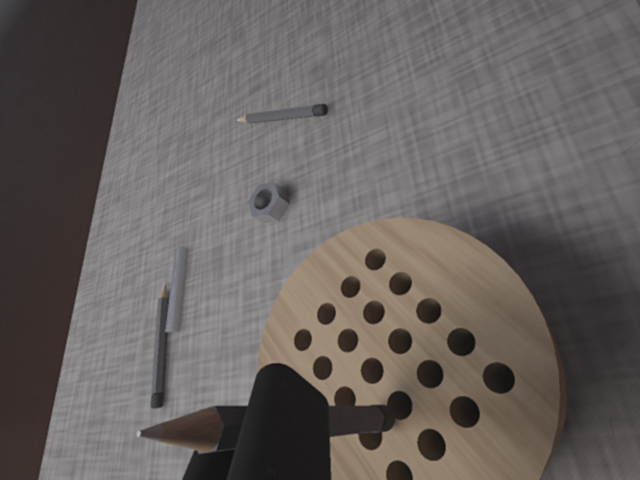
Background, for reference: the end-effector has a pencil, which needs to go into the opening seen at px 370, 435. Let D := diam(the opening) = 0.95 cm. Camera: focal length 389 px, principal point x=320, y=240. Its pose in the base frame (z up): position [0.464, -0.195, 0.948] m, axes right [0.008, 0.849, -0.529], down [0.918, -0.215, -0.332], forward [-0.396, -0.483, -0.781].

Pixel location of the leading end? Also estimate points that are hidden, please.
x=384, y=418

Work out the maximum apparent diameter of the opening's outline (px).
30 px

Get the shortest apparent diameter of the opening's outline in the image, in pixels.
24 px

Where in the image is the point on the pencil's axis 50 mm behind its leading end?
x=304, y=423

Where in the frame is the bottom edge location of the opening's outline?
x=372, y=450

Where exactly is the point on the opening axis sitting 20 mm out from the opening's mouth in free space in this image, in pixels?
x=343, y=439

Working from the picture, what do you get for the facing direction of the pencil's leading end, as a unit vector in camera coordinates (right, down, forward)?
[0.53, 0.33, 0.78]

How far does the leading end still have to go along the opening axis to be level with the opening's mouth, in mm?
1 mm

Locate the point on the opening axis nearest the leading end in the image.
x=368, y=435

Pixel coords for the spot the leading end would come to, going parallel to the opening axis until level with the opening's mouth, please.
x=385, y=417

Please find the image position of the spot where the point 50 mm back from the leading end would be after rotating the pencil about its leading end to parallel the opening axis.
x=304, y=423

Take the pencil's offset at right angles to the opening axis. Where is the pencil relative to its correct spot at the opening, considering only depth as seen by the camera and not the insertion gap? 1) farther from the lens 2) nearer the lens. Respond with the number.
2

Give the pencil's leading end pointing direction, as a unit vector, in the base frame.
[0.00, 0.00, -1.00]

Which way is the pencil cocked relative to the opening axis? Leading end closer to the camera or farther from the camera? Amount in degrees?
0°

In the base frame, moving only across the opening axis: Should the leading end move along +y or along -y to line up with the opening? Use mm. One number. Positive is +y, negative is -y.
-6

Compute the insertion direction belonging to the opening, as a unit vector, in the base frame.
[0.00, 0.00, -1.00]

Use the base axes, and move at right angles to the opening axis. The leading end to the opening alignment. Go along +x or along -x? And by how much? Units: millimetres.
+x, 6 mm
